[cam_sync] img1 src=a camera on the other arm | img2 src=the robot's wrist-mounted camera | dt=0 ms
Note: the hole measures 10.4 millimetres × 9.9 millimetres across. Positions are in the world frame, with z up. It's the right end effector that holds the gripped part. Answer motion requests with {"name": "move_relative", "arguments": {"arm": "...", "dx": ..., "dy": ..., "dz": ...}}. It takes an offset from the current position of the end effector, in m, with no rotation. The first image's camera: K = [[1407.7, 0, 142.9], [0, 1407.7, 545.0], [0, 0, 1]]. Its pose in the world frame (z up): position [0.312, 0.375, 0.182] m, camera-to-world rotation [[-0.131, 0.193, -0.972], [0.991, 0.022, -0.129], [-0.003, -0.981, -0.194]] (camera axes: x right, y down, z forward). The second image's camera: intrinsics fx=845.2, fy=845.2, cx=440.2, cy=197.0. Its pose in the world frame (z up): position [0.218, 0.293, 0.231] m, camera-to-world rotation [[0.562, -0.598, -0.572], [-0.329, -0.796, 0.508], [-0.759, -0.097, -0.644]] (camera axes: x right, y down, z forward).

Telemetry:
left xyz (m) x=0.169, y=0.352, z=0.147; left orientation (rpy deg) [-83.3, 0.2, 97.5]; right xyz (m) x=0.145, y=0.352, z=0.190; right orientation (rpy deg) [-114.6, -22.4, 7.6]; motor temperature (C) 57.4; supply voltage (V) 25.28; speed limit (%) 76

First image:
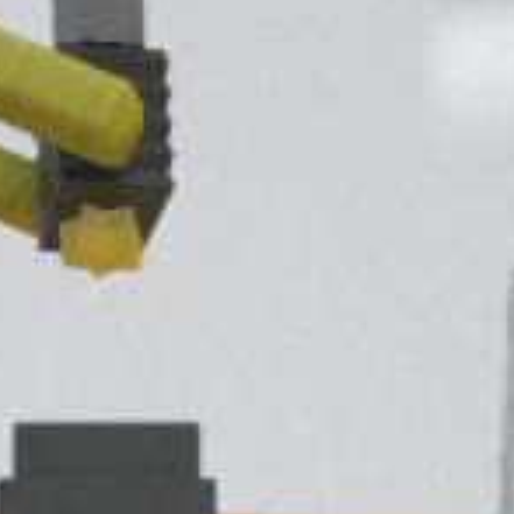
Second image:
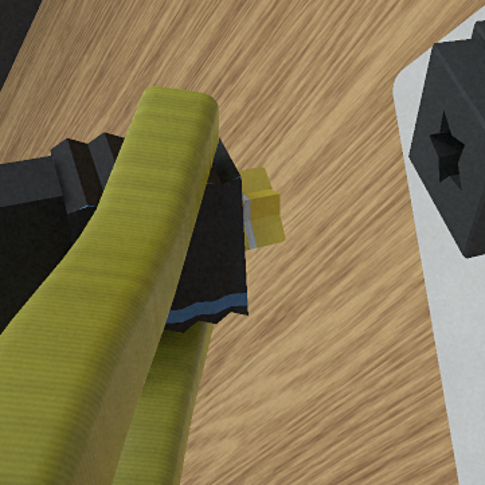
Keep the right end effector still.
{"name": "move_relative", "arguments": {"arm": "right", "dx": 0.000, "dy": 0.000, "dz": 0.000}}
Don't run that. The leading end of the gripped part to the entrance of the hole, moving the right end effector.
{"name": "move_relative", "arguments": {"arm": "right", "dx": 0.012, "dy": 0.002, "dz": -0.020}}
